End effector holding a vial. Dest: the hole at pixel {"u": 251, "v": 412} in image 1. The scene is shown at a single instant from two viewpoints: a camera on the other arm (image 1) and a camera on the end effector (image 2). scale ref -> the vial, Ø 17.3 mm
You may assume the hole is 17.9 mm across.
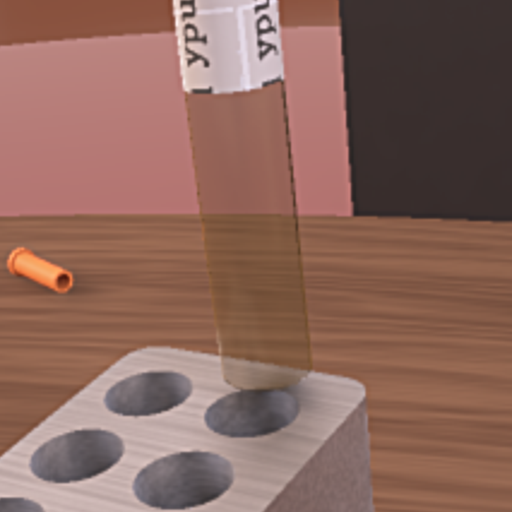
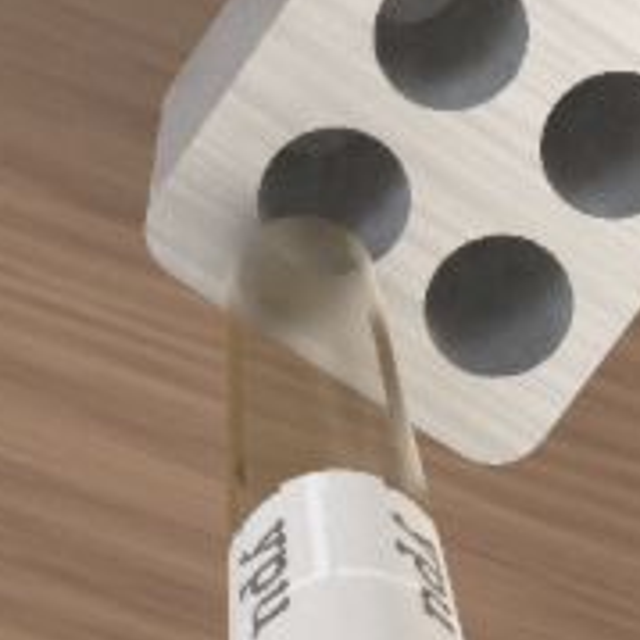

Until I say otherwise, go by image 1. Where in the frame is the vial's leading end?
(268, 374)

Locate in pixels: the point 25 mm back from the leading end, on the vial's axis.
(253, 251)

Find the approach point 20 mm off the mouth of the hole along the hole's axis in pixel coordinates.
(239, 315)

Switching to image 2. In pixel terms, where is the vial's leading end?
(300, 283)

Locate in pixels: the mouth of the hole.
(334, 201)

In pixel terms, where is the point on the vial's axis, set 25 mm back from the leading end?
(312, 385)

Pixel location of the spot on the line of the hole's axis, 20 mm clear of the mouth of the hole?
(346, 260)

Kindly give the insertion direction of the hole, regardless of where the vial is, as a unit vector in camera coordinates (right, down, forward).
[-0.06, -0.19, 0.98]

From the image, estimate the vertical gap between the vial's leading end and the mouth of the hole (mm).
2.8

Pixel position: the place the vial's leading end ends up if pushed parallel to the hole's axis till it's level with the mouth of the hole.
(298, 274)

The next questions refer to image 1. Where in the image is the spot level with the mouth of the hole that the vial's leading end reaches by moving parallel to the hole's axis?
(269, 386)

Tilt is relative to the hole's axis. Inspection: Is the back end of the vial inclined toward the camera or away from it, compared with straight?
The back end is inclined 3° away from the camera.

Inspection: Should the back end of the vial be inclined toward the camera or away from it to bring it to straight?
The back end should be inclined 3° toward the camera.

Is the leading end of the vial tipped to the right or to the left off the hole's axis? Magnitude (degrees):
0°

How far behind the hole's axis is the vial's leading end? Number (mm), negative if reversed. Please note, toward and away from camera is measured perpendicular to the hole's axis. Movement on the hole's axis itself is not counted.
8.9

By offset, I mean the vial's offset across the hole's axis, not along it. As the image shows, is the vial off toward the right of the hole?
Yes

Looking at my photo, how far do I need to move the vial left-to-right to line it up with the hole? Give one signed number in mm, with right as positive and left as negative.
-3.9 mm
